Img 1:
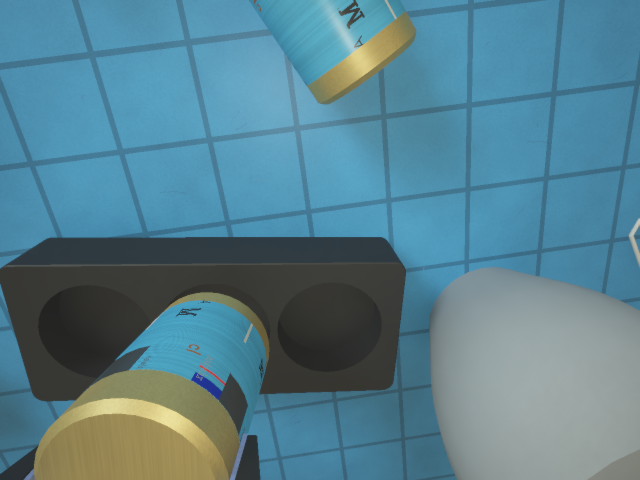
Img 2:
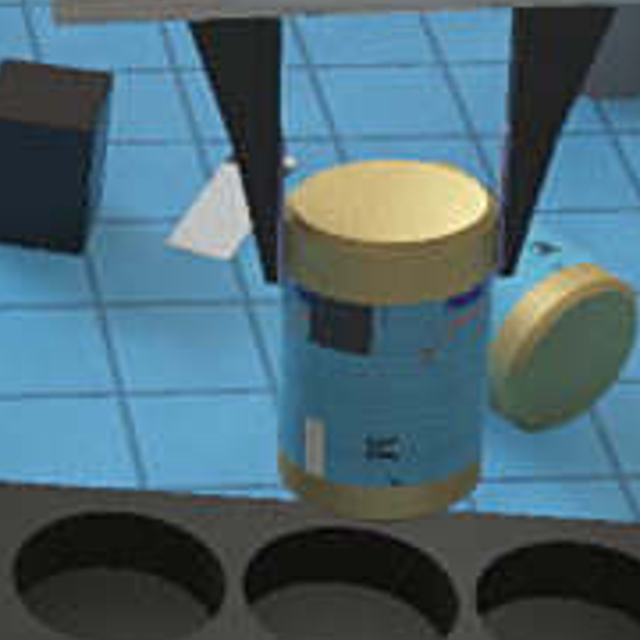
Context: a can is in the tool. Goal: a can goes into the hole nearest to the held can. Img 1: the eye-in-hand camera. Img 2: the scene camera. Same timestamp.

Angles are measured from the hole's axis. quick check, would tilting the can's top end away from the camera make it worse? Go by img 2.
yes

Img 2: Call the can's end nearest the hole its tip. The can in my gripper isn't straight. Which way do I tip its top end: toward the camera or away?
Toward the camera.

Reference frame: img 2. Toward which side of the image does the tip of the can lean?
Right

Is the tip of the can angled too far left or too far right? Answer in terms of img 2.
Too far right

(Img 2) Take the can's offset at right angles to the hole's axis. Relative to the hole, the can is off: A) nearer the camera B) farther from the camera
B

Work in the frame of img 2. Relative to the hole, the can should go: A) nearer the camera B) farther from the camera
A

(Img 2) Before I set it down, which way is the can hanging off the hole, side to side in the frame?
Right

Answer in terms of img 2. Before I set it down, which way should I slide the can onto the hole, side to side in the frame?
Left

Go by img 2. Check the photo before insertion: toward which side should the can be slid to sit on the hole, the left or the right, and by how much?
The left, 1.5 mm
